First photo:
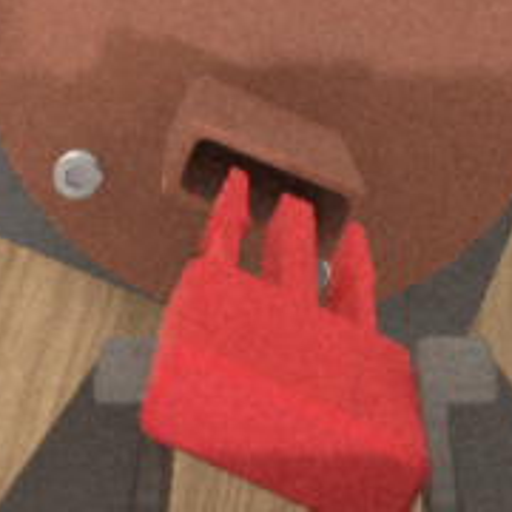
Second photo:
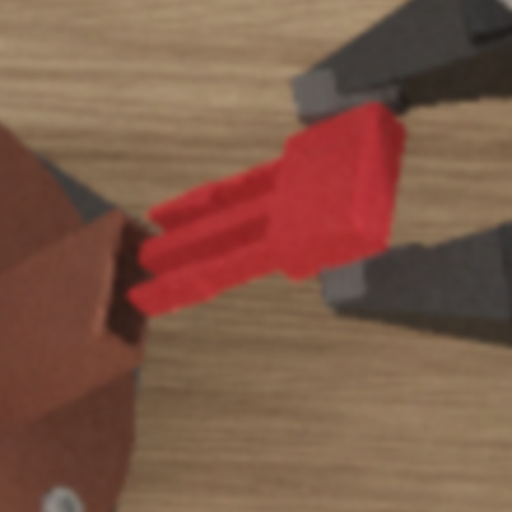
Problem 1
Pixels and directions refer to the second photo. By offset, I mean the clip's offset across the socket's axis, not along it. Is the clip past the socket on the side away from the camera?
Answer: Yes

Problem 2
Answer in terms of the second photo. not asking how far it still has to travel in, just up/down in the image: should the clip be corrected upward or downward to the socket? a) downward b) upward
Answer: a

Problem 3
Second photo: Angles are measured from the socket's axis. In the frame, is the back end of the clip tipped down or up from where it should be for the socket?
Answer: down

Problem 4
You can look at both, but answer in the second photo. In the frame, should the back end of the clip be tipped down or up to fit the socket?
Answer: up

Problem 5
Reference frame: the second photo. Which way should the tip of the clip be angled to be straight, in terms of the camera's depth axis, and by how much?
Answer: Away from the camera, 2°

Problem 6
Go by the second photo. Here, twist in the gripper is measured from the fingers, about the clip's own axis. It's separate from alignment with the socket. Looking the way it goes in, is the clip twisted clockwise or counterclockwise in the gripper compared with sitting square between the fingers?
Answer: It's twisted clockwise in the gripper.

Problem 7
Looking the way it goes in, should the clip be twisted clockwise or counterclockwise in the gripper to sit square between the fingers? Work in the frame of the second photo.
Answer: It should be twisted counterclockwise in the gripper.
